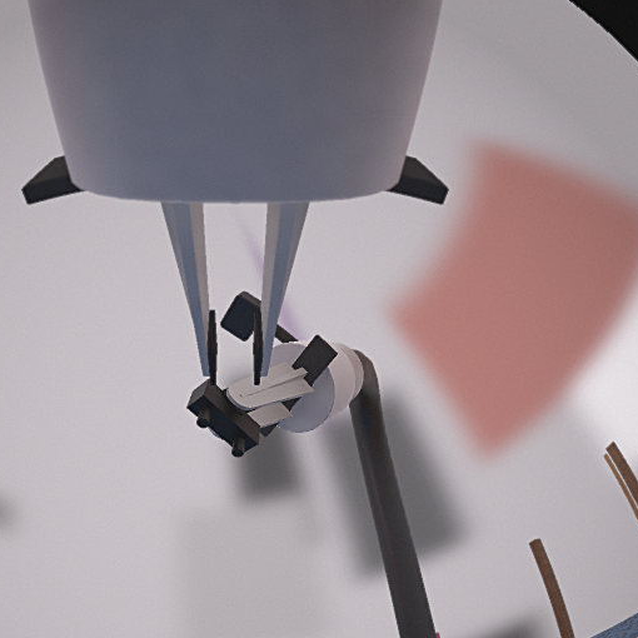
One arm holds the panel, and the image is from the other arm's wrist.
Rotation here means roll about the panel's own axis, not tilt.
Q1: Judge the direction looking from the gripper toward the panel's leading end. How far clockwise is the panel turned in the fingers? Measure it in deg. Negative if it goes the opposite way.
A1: -18.3
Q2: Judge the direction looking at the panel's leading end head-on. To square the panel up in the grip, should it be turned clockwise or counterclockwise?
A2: Counterclockwise
